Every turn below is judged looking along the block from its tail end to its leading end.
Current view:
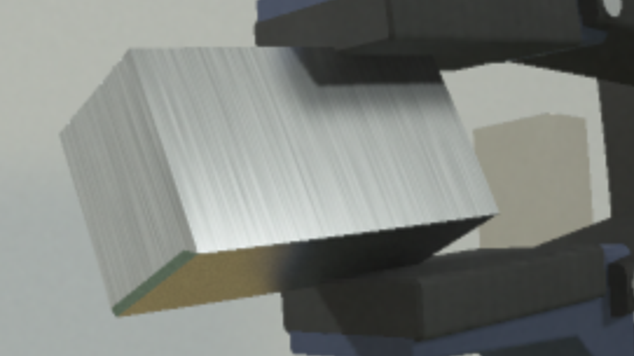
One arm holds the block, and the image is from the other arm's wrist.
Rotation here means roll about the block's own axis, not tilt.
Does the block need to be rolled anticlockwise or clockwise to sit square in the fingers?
Anticlockwise
